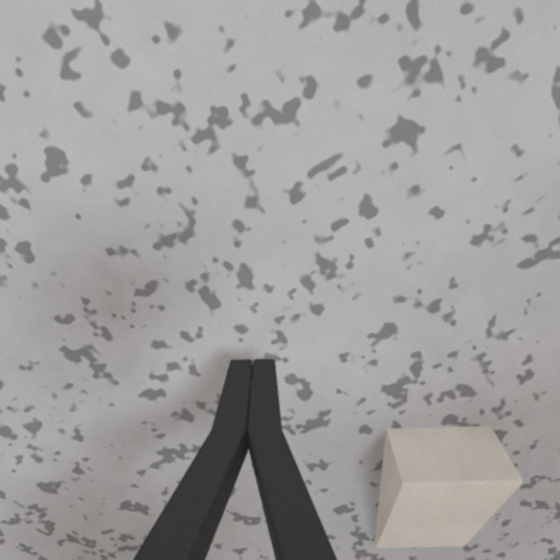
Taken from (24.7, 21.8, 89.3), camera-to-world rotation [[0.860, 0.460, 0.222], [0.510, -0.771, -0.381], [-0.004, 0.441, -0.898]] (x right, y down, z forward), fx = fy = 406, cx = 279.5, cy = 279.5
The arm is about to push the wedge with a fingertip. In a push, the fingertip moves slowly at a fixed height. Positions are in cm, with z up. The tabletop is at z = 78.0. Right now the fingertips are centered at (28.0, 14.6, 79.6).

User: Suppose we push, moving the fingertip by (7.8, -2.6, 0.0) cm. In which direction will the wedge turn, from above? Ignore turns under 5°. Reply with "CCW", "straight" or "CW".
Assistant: straight

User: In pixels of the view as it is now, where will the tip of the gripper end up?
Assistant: (404, 508)

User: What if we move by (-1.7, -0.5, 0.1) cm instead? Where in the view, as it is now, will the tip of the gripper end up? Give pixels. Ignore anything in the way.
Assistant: (193, 360)

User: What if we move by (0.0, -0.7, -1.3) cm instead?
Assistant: (245, 360)

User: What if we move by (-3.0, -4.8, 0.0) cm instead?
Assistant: (102, 433)
